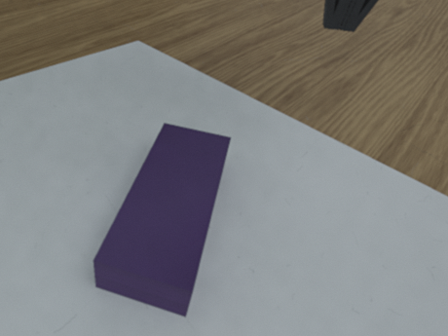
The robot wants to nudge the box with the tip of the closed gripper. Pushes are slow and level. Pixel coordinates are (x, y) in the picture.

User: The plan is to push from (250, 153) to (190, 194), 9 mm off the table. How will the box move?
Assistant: It slides, and turns counterclockwise by about 20° (seen from above).
